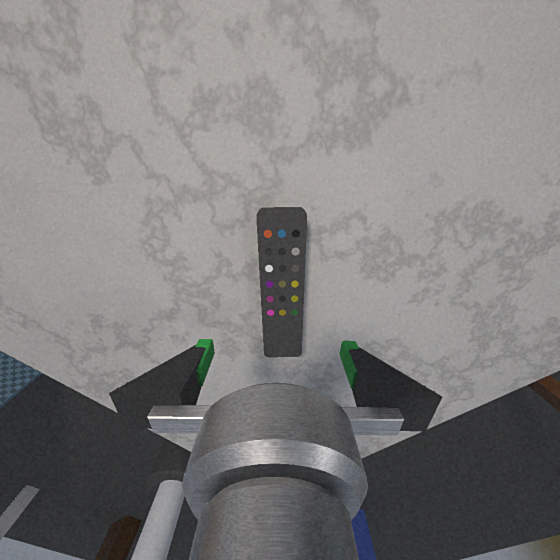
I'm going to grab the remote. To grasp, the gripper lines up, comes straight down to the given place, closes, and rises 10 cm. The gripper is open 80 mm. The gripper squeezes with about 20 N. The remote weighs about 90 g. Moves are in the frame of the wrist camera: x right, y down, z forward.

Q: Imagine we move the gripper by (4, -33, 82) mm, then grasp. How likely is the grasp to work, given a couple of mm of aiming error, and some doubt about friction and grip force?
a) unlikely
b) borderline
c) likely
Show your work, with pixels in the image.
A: Open fingertips: (242, 289) and (322, 290)
Their height above the table: 7 mm
Way in: clear.
The fingers overlap it by 10 mm from their tips.
Width at the pads: 42 mm
Once gripped, the pads press on it head-on.
Weight: about 90 g
Center of mass: (282, 291), 0 mm horizontally from the middle of where it's gripped
The pads can hold that.
Answer: c
